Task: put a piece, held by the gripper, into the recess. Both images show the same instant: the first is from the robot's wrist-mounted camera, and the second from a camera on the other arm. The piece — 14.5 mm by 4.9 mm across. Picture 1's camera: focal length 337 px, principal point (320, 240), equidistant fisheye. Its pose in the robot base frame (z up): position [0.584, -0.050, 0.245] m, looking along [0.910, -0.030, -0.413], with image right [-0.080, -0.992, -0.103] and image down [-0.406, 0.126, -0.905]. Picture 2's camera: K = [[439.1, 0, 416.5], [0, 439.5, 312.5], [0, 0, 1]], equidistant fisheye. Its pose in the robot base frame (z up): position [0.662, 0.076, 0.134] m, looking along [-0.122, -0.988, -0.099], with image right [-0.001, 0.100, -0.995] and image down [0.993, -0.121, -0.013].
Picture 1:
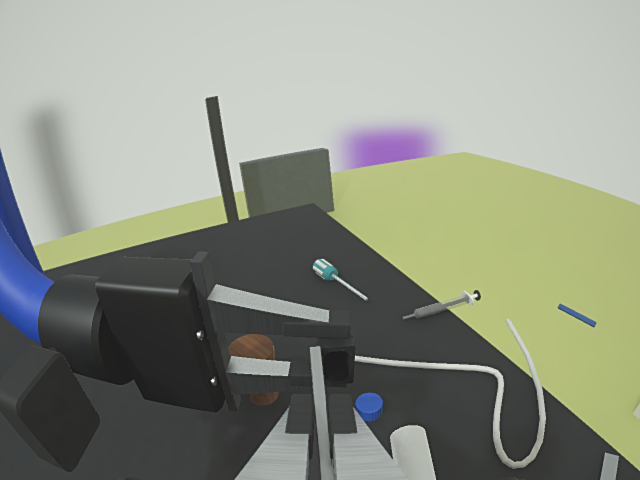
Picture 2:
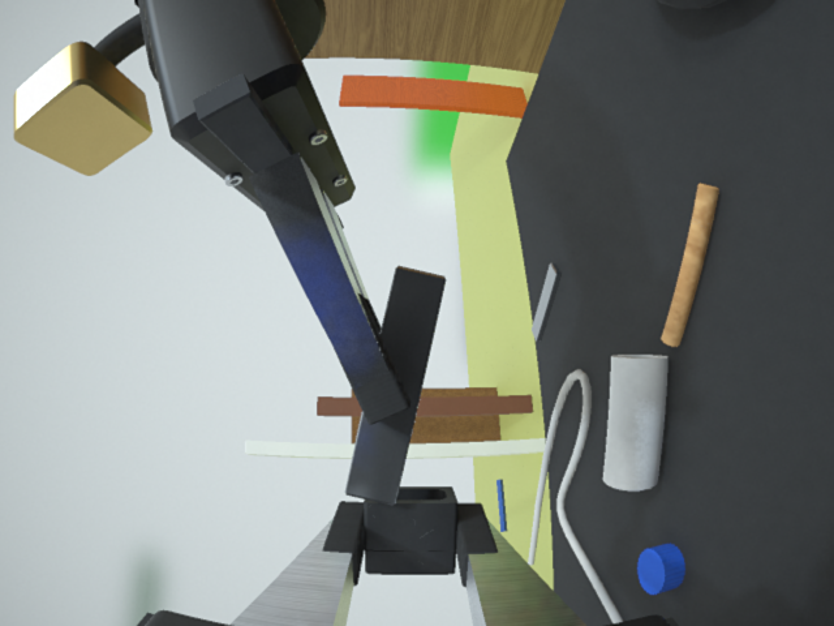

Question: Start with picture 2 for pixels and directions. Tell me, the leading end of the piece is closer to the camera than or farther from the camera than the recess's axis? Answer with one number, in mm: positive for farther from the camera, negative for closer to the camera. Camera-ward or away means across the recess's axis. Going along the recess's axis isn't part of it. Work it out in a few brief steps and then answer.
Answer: Picture 2: tip at (369, 499), recess at (410, 494)
Picture 1: tip at (315, 353), recess at (336, 366)
Let g be the gap along the axis, d the offset away from picture 2's camera, and s the offset to the right in picture 2
s ≈ -11.9 mm
In picture 2 it looks -1.6 mm out along the axis: 0.95 g + 0.3 d + 0.01 s = -1.6
In picture 1 it looks -8.9 mm across the axis (right is positive): 1.0 d - 0.07 s = -8.9
Solving: g = 1.5 mm, d = -9.7 mm
Answer: -9.7
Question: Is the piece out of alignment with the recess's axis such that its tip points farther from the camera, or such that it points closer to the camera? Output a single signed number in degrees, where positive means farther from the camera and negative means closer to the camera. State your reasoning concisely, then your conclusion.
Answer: If it were straight, the piece would be seen about 72° from end-on
It's seen about 72° from end-on
Its tail end leans 72 - 72 = 0°
Answer: 0
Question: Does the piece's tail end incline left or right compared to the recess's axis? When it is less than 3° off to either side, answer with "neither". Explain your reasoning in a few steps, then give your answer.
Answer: Tip at (369, 499)
50 mm back along its center line: (408, 326)
If it were straight, that would be at (370, 321)
The difference has a component of 38.1 px right
At about 3.62 px/mm, that's 38.1 / 3.62 = 10.5 mm
Its tail end leans asin(10.5 / 50) = 12° that way, so its tip points left
Answer: right
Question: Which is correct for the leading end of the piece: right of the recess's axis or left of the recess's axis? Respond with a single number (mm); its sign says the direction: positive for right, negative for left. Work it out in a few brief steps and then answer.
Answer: Tip at (369, 499), recess at (410, 494)
Gap along the axis ≈ 1.6 mm
Pushed straight in, it lands at (369, 504)
Its miss has a component of 40.8 px left
Scale that way ≈ 3.42 px/mm
Offset = 40.8 / 3.42 = 11.9 mm
Answer: -11.9
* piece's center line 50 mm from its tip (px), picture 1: (325, 456)
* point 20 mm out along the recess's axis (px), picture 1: (341, 397)
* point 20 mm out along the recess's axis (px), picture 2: (411, 430)
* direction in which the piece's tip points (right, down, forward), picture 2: [-0.22, 0.97, -0.12]
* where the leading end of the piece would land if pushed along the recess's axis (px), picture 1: (315, 351)
